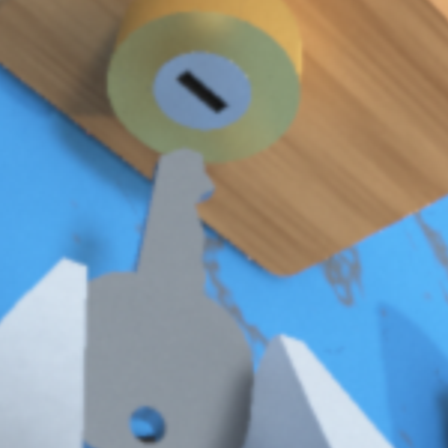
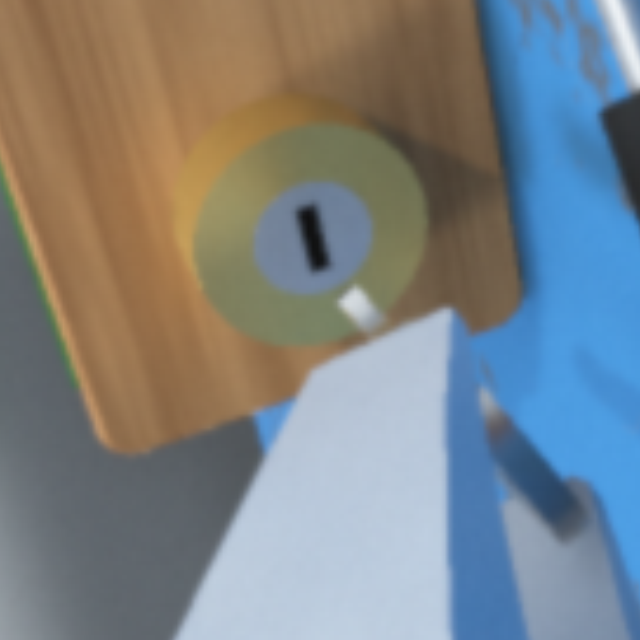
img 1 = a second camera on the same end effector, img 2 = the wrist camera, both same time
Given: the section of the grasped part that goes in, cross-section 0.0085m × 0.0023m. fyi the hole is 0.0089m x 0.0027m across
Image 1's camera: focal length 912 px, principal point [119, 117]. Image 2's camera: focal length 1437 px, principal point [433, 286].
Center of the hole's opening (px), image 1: [202, 92]
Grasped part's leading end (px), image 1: [190, 156]
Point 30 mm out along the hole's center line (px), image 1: [179, 241]
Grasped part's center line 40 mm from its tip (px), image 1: [142, 433]
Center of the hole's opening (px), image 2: [313, 238]
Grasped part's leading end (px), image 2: [350, 300]
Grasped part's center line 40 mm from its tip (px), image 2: [522, 467]
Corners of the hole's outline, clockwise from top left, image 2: [294, 209], [316, 202], [331, 267], [310, 274]
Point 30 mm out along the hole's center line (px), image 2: [398, 353]
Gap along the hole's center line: 15.3 mm
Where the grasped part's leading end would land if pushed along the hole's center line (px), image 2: [310, 246]
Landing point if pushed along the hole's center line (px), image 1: [200, 86]
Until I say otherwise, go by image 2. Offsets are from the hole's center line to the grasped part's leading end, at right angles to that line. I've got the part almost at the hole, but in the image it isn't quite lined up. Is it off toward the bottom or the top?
bottom
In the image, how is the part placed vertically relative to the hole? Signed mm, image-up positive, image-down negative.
-1.0 mm
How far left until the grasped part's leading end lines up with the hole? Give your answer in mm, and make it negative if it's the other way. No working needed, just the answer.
-0.4
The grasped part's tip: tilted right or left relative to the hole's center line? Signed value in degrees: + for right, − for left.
-4
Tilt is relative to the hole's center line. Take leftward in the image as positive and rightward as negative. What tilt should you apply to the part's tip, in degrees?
-4°
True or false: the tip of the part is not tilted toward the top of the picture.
True
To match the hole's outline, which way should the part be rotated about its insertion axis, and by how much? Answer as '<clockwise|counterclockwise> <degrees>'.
clockwise 23
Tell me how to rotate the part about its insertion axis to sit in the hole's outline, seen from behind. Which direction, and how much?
Clockwise, 23 degrees
